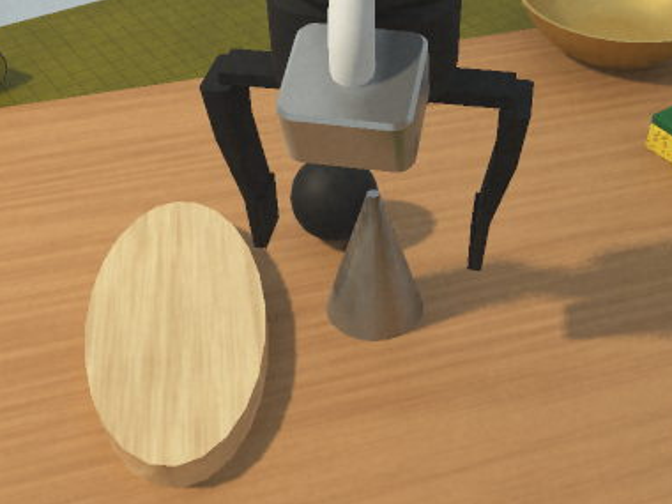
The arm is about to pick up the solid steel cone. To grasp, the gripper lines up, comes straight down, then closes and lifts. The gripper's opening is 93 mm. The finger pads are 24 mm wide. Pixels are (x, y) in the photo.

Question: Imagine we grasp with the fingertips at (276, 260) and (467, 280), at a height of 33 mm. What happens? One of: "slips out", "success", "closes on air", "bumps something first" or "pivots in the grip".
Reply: success
